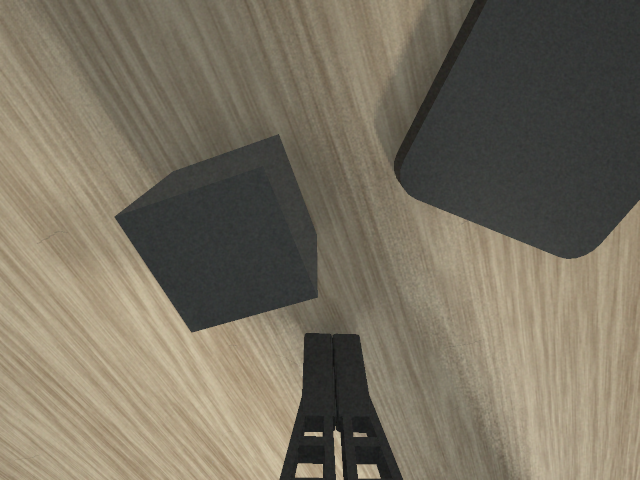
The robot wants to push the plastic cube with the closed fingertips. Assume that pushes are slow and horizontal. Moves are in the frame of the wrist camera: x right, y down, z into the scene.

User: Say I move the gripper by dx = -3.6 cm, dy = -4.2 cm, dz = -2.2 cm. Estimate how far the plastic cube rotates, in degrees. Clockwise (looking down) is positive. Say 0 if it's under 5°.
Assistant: 28
